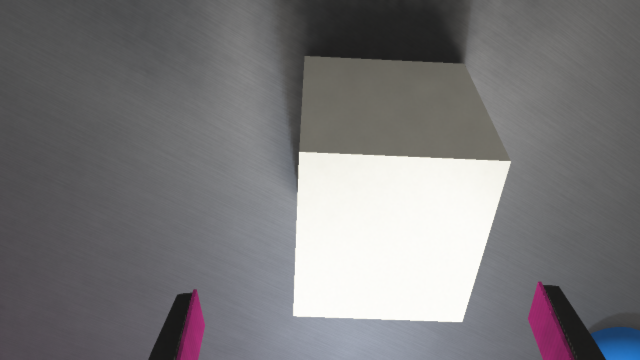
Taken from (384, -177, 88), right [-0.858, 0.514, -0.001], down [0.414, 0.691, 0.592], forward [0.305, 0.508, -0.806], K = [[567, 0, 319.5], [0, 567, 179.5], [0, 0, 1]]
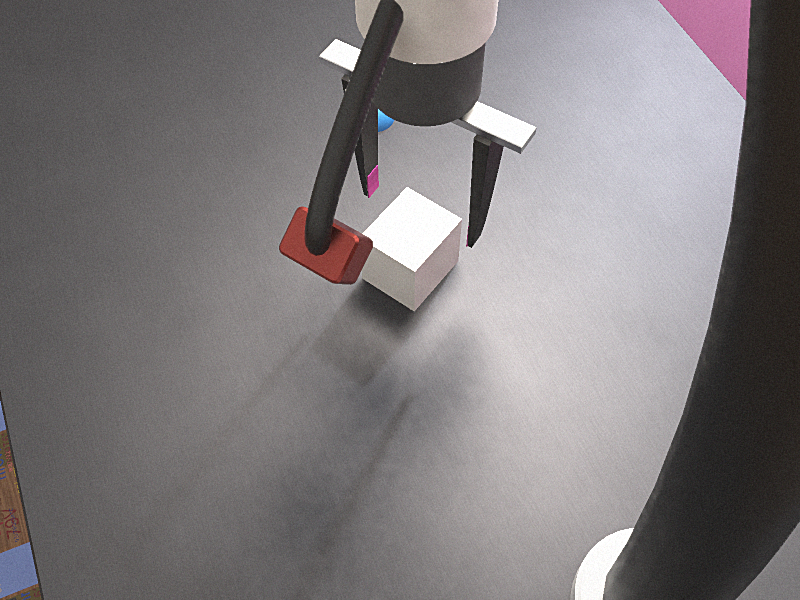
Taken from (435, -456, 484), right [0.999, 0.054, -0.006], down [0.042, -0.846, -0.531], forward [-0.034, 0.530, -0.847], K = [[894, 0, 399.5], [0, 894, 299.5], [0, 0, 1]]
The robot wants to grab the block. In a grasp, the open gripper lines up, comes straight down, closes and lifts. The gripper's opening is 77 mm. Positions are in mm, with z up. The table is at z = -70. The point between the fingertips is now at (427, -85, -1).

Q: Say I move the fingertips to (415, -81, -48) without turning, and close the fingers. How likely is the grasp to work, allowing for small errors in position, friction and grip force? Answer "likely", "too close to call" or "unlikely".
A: likely

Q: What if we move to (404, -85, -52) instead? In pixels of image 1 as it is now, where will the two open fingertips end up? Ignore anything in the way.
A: (293, 146) and (556, 138)

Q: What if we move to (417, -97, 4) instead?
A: (201, 275) and (569, 267)
